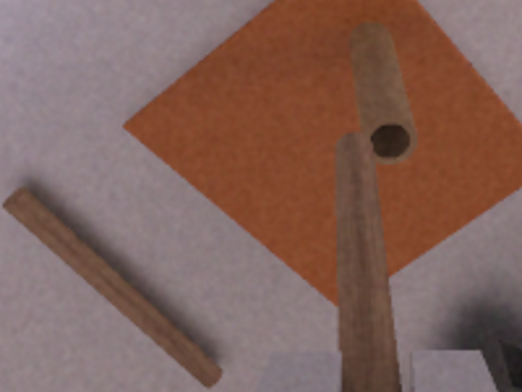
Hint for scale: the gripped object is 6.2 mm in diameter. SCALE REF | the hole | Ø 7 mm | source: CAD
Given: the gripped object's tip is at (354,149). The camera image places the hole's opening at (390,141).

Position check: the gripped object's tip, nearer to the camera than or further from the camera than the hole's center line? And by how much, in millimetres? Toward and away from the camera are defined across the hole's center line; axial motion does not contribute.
Nearer, 4.4 mm

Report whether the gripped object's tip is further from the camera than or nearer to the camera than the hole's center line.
Nearer

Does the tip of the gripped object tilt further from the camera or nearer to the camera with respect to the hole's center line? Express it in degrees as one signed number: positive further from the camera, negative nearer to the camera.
5

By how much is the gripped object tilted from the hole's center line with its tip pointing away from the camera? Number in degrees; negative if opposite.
5

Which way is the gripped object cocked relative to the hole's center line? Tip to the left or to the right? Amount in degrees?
Right, 1°

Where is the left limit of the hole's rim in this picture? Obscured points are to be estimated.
(369,144)

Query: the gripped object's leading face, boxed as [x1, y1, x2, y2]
[334, 132, 373, 166]

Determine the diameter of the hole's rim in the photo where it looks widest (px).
41 px

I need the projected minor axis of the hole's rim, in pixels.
34 px

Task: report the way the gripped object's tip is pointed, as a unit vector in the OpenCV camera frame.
[-0.08, -0.40, 0.91]

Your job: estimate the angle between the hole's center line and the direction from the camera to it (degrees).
32°

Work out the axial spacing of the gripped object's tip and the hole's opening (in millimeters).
7.7 mm
